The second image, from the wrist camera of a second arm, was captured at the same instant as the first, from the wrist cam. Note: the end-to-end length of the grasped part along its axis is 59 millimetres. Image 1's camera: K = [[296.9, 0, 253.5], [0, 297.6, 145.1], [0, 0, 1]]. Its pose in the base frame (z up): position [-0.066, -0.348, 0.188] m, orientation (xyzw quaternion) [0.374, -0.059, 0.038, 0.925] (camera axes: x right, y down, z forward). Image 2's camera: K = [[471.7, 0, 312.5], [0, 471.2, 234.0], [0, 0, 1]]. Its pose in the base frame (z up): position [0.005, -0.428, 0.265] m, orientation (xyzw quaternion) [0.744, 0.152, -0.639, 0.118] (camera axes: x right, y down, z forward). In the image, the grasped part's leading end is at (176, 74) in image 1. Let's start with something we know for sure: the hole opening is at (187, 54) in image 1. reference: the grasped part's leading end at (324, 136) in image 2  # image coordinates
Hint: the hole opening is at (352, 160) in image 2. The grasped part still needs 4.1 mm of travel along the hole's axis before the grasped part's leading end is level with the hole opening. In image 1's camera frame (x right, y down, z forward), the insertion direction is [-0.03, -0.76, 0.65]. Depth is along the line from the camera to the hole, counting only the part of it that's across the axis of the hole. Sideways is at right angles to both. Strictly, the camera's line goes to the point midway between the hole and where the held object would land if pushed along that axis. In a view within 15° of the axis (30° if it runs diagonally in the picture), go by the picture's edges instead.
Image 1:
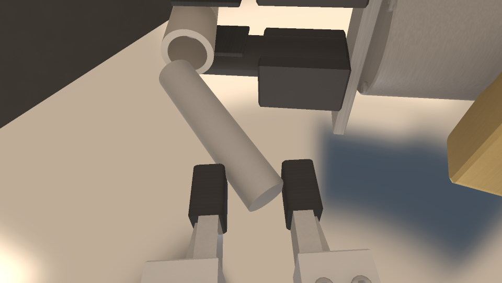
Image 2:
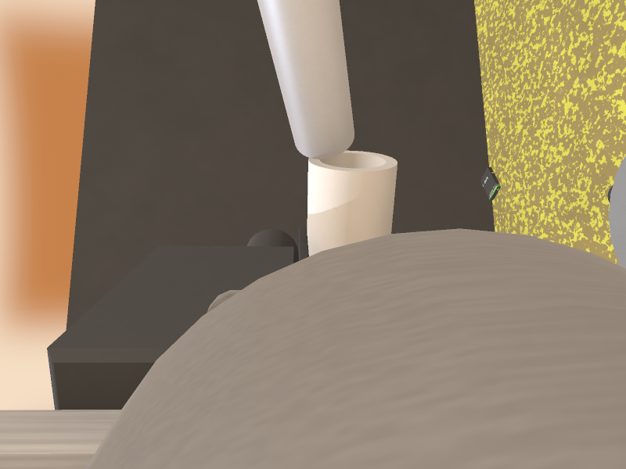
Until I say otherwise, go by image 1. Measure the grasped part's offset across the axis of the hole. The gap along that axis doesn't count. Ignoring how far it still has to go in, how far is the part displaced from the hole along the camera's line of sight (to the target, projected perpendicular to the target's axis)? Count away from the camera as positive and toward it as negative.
+8 mm
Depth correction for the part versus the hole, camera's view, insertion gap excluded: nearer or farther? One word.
nearer
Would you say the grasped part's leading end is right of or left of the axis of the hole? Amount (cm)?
Left, 0.2 cm
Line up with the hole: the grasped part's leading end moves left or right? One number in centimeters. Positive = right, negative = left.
0.2
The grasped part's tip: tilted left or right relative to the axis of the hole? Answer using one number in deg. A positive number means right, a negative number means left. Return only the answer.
-35
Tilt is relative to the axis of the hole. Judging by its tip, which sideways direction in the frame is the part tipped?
Left
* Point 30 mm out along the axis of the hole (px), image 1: (176, 107)
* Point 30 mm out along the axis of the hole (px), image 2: (360, 10)
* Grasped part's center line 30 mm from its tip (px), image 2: (301, 13)
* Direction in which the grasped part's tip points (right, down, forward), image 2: [0.16, 0.56, 0.82]
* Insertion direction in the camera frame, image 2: [-0.02, 0.93, 0.38]
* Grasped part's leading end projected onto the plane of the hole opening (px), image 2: (323, 154)
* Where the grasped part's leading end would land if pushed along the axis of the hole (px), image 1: (177, 68)
